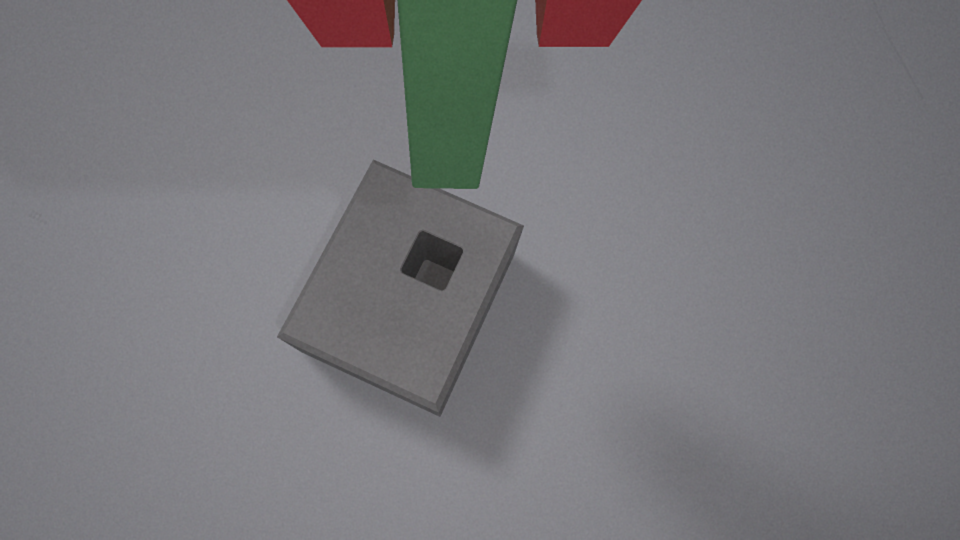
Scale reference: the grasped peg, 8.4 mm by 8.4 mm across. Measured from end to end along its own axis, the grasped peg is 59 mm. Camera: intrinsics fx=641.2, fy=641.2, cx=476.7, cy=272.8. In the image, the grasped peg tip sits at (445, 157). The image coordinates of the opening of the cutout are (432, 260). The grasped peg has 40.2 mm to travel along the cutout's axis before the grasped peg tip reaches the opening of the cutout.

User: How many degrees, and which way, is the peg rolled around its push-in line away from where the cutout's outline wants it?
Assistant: 24.9° counterclockwise.
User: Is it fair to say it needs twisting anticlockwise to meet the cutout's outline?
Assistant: No
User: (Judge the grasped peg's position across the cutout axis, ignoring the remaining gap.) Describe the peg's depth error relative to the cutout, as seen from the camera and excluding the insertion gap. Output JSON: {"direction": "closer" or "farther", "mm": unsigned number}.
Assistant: {"direction": "farther", "mm": 2}
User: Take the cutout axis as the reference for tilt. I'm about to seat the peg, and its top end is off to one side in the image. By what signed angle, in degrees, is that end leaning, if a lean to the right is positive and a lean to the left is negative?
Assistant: 1.6°
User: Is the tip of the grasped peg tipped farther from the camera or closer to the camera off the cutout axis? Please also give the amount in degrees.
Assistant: Farther, 2.0°
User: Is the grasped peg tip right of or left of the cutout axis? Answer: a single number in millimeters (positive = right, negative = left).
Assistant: 3
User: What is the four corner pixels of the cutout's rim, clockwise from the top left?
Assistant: (420, 229), (464, 248), (444, 291), (399, 271)
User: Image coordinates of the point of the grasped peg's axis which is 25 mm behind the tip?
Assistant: (452, 42)
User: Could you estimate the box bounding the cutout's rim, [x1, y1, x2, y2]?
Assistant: [399, 229, 464, 291]
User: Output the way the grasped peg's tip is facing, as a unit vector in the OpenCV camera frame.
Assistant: [-0.07, 0.23, 0.97]
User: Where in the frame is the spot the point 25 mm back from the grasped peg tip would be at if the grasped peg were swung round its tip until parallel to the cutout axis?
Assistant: (443, 33)
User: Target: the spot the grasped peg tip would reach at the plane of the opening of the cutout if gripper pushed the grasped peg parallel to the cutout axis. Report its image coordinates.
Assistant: (447, 250)
